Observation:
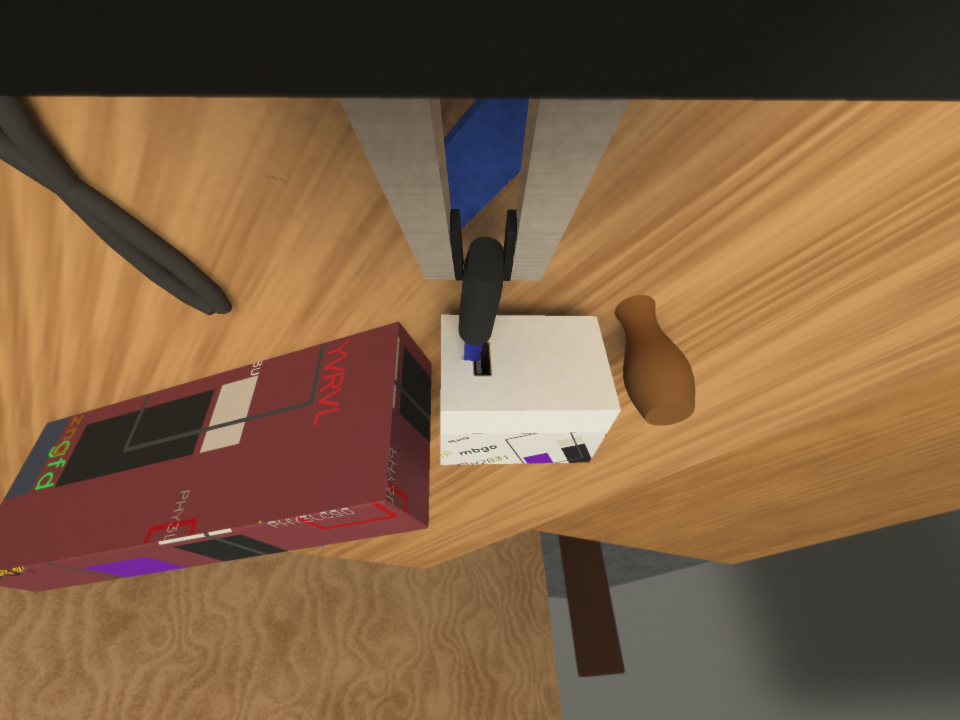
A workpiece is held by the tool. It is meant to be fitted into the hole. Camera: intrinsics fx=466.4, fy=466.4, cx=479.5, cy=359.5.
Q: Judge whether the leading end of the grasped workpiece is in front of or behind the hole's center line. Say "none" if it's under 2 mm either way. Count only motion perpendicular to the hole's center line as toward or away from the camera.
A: behind
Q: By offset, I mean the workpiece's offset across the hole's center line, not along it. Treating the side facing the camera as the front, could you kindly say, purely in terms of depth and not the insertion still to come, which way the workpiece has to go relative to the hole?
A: Toward the front
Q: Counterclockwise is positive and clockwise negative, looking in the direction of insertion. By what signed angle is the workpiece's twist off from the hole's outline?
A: -3°
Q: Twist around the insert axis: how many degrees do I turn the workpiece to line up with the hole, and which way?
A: 3°, counterclockwise
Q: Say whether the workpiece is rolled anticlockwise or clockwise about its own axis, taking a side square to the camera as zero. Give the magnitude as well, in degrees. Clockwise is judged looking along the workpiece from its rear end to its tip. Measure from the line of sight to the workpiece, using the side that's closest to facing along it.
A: anticlockwise, 7°
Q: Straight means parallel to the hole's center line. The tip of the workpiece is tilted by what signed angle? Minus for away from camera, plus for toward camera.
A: -12°
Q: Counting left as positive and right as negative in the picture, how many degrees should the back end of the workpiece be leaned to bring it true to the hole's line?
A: 2°
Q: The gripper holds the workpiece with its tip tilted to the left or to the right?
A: The tip is tilted to the left.
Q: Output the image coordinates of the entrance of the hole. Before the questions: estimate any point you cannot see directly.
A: (481, 358)
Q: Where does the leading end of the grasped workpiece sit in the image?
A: (471, 342)
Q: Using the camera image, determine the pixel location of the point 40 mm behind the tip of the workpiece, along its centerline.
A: (486, 259)
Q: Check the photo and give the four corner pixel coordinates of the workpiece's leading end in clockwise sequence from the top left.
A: (465, 324), (480, 325), (478, 361), (463, 360)
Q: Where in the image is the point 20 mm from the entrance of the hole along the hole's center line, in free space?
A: (487, 312)
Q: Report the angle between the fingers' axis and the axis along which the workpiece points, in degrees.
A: 12°
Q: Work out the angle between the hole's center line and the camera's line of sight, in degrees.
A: 37°
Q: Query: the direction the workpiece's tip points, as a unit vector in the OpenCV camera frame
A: [-0.09, 0.42, 0.90]
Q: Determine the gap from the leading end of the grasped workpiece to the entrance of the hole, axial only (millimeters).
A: 2.3 mm
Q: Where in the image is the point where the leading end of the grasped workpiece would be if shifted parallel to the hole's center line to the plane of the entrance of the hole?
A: (471, 347)
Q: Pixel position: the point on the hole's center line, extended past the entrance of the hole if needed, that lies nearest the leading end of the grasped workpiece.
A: (482, 353)
